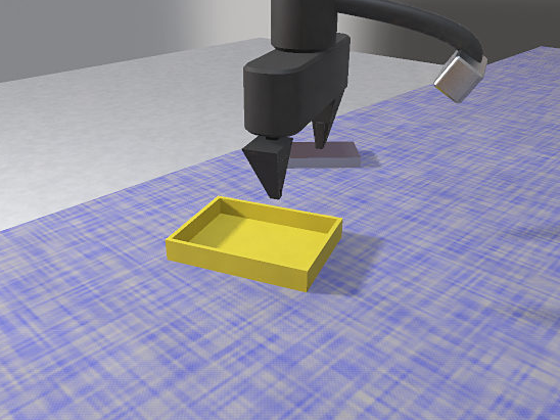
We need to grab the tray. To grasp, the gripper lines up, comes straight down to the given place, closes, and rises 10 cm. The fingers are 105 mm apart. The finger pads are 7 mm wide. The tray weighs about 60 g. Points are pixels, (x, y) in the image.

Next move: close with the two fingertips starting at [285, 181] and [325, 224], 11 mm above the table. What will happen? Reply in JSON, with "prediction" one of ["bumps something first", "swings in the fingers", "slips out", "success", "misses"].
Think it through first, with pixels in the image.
Way in: a finger hits the tray at [325, 217].
Answer: {"prediction": "bumps something first"}
